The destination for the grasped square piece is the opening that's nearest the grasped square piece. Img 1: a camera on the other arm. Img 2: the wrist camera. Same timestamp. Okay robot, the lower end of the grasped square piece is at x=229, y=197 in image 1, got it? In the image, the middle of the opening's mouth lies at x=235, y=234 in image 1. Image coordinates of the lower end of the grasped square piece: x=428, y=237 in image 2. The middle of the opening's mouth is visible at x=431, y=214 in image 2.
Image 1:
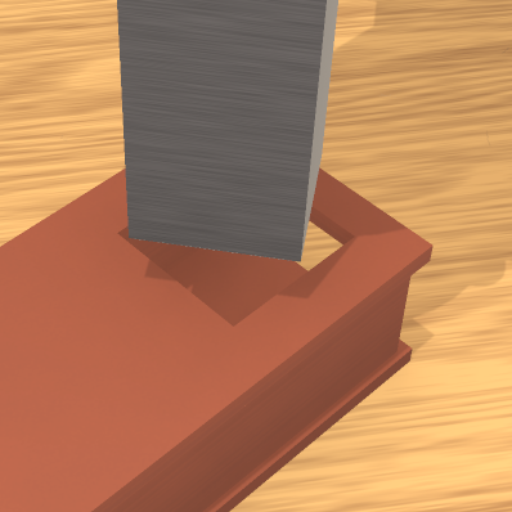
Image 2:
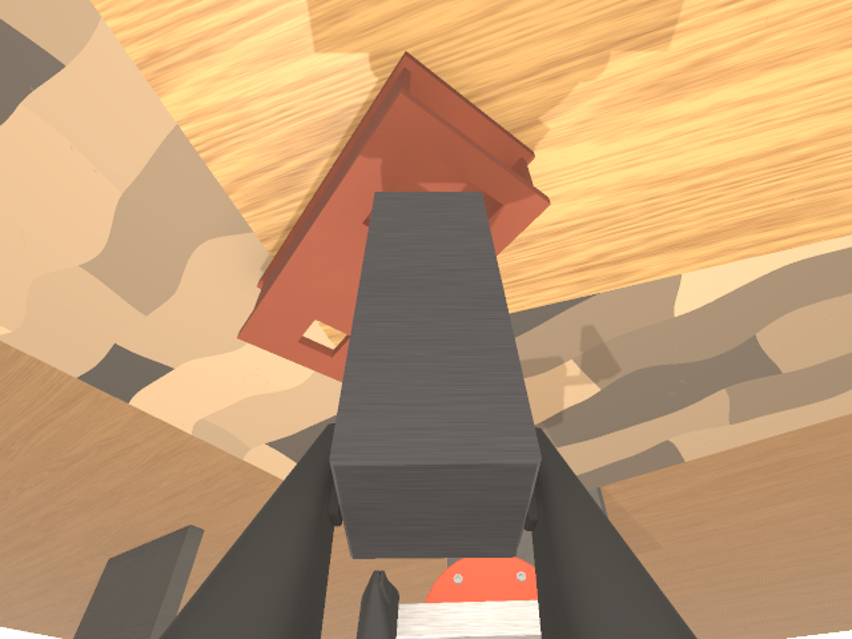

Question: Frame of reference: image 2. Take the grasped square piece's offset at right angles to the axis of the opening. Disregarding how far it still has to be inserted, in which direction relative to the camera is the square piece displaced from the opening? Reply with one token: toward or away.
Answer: away

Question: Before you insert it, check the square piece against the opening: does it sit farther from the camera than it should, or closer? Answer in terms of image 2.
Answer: Farther

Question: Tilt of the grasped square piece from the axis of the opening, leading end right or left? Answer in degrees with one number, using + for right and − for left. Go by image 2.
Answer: -1

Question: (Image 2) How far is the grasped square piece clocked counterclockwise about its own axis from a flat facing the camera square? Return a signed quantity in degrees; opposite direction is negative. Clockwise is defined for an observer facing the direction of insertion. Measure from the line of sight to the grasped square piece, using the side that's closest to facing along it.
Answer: -1

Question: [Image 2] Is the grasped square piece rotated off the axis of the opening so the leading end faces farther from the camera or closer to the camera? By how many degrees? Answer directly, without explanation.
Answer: 5 degrees farther

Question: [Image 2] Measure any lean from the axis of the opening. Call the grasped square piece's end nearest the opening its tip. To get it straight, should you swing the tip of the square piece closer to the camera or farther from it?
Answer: closer
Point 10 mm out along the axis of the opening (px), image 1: x=235, y=202
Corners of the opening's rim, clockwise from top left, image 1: x=117, y=233, x=238, y=153, x=355, y=236, x=233, y=326
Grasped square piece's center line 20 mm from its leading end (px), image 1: x=231, y=119
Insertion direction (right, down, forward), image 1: [0.00, 0.60, 0.80]
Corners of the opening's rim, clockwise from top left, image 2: x=419, y=146, x=503, y=204, x=441, y=269, x=362, y=223
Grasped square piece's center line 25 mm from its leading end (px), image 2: x=429, y=277
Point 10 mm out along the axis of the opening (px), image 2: x=431, y=229
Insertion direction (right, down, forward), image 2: [0.01, -0.71, 0.71]
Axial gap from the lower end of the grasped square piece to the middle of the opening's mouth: 1.27 cm
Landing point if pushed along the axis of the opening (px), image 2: x=428, y=217
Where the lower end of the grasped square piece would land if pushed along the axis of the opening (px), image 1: x=229, y=239

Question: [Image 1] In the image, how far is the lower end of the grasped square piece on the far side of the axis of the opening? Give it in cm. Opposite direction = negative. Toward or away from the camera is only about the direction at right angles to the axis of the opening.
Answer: -0.13

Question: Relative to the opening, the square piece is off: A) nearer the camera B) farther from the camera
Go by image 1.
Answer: A

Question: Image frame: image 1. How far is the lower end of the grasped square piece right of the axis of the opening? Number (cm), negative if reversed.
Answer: -0.15

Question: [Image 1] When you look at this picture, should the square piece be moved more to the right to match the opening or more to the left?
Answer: right
